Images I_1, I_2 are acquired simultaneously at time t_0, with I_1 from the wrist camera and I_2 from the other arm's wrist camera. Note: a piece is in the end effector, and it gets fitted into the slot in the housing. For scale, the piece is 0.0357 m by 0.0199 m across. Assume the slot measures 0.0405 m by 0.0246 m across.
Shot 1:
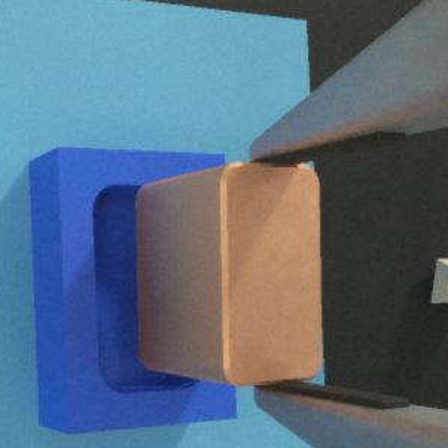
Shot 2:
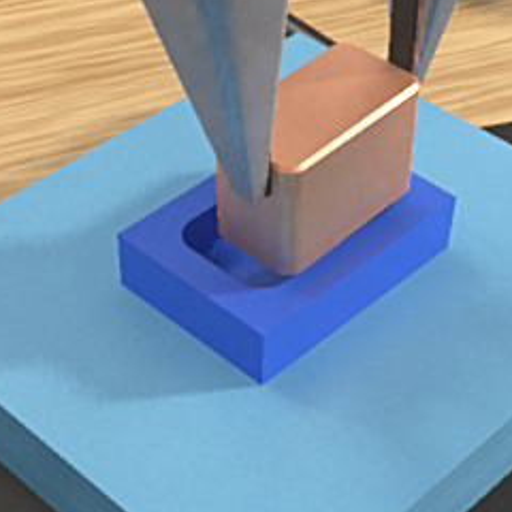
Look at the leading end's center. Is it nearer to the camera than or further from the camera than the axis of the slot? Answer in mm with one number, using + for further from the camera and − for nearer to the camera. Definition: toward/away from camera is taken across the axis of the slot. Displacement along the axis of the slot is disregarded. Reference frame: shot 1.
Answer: 5

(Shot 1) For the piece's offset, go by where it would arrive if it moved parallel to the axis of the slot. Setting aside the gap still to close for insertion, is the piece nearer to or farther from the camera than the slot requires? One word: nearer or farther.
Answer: farther

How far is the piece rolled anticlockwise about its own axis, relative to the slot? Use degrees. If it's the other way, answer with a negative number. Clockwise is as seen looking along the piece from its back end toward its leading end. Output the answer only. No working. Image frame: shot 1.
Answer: 0

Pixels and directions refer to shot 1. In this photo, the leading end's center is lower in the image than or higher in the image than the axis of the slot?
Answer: Higher

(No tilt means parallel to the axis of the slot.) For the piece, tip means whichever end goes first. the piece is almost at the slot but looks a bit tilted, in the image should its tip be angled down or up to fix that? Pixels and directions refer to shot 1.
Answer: its tip should be angled down.

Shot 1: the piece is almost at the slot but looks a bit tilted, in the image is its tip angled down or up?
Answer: its tip is angled up.

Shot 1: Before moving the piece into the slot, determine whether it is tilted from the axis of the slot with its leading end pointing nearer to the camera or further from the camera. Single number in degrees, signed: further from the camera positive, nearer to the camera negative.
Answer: 0
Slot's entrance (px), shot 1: [150, 287]
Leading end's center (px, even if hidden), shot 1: [179, 276]
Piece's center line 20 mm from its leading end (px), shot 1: [253, 274]
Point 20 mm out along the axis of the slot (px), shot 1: [219, 282]
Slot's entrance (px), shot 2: [289, 215]
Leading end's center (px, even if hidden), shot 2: [315, 209]
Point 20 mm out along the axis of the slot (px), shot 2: [293, 129]
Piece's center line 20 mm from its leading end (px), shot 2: [317, 124]
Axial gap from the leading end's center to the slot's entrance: 3 mm
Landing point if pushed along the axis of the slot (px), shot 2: [314, 221]
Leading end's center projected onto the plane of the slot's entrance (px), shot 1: [170, 277]

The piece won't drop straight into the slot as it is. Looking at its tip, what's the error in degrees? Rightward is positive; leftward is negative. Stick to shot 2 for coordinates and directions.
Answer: +2°
